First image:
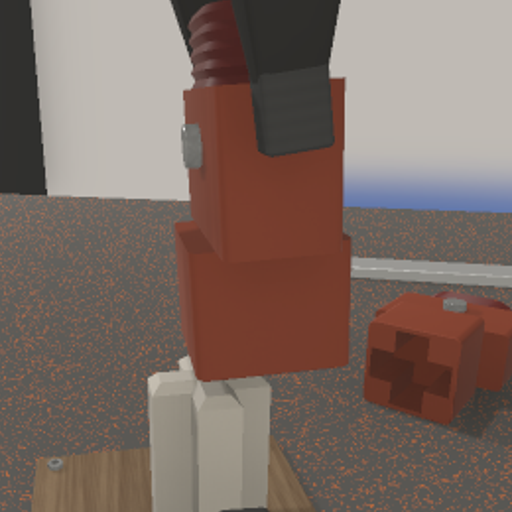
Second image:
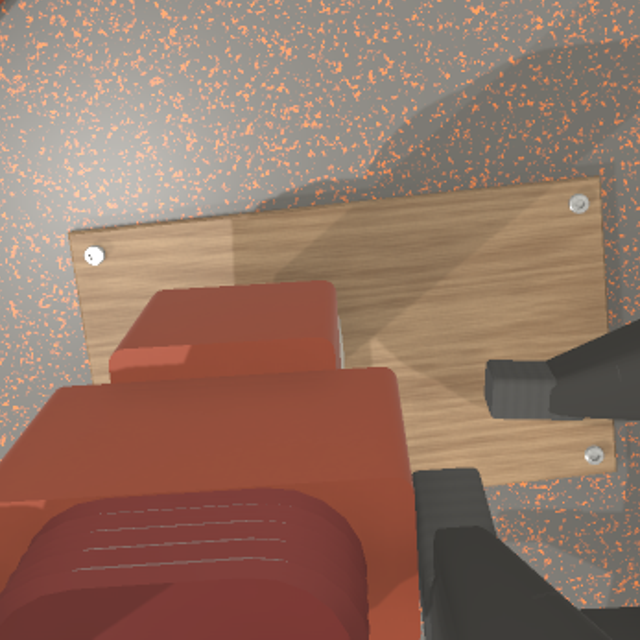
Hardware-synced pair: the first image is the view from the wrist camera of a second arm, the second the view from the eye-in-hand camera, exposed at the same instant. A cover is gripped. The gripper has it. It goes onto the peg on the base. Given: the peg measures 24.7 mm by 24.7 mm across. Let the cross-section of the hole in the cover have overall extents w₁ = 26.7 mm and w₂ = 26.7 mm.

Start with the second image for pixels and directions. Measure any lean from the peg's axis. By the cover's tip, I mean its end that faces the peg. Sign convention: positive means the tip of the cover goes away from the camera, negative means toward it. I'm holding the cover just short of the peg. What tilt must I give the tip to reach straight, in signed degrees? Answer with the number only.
3

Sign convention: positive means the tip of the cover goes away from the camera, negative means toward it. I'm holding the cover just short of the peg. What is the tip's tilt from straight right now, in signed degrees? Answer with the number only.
-3

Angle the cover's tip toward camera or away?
away

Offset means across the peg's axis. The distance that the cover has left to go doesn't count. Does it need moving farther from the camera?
Yes.

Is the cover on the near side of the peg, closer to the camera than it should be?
Yes

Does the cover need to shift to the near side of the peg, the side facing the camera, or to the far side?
far

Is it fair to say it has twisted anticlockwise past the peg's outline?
No

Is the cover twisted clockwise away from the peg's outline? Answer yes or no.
Yes

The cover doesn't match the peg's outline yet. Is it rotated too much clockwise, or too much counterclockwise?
It's rotated too much clockwise.

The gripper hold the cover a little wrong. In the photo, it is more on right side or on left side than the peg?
Left side
